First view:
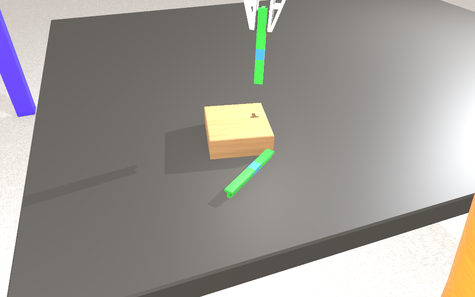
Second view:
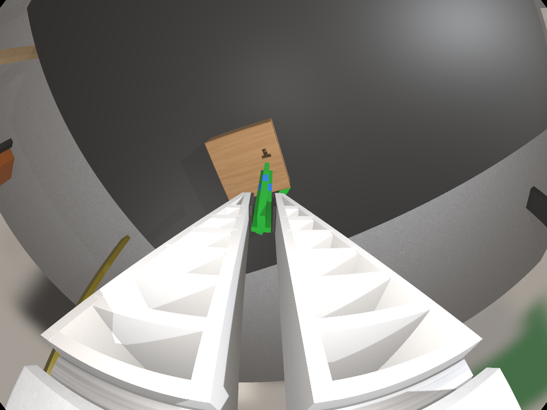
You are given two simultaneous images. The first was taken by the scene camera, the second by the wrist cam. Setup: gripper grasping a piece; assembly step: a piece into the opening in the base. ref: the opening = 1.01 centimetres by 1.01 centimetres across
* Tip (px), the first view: (258, 82)
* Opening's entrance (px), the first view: (253, 115)
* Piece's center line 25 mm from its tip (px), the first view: (259, 61)
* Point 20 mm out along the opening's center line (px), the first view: (254, 100)
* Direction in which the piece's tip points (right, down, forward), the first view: [-0.03, 0.83, 0.56]
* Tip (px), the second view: (266, 167)
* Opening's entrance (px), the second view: (265, 153)
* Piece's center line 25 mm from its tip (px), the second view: (265, 179)
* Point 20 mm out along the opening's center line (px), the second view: (264, 159)
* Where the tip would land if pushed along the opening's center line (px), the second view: (269, 152)
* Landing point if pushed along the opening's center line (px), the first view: (257, 115)
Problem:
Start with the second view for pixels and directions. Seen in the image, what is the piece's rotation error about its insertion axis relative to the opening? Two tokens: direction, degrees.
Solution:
clockwise 19
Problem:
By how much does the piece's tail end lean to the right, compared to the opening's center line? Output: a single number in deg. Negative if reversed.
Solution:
0
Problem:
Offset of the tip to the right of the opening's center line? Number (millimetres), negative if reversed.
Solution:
+3.7
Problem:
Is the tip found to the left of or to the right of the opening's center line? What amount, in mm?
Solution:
3.7 mm right
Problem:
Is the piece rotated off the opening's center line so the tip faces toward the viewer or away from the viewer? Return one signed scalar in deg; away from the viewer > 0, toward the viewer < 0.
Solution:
+2
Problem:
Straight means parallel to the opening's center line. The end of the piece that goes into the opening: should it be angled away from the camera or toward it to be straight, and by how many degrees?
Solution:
Toward the camera, 2°
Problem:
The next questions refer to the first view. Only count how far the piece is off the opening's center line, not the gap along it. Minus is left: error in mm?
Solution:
4.0 mm
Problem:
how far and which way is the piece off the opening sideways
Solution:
4.0 mm right
